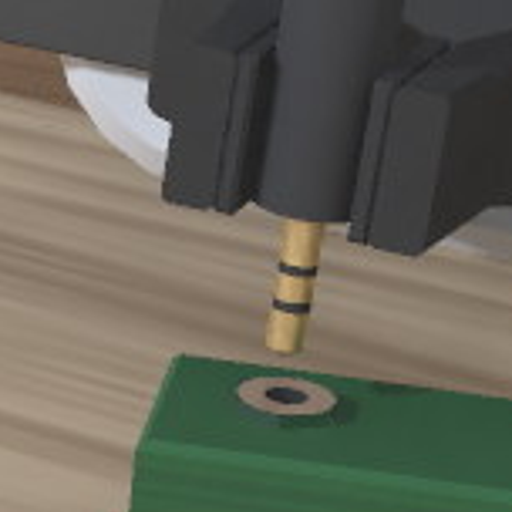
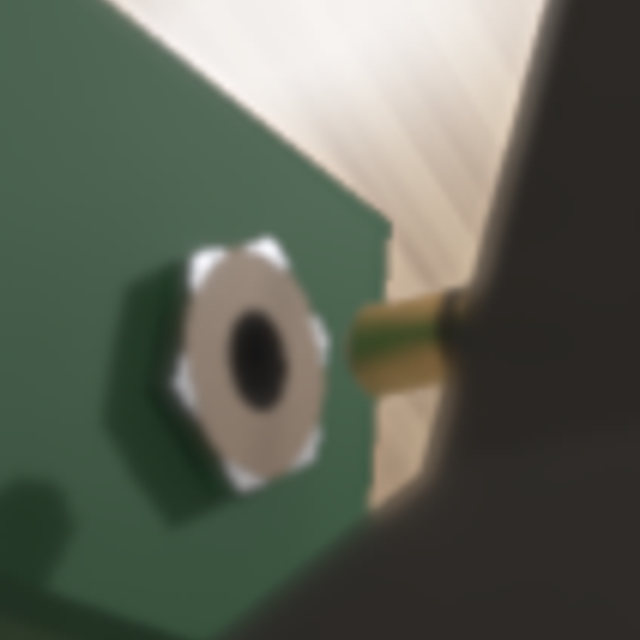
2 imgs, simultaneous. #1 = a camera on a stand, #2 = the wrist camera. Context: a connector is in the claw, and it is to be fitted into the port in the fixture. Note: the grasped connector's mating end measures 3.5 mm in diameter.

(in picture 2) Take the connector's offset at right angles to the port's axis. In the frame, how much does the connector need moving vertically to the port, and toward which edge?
0.7 mm, toward the top edge
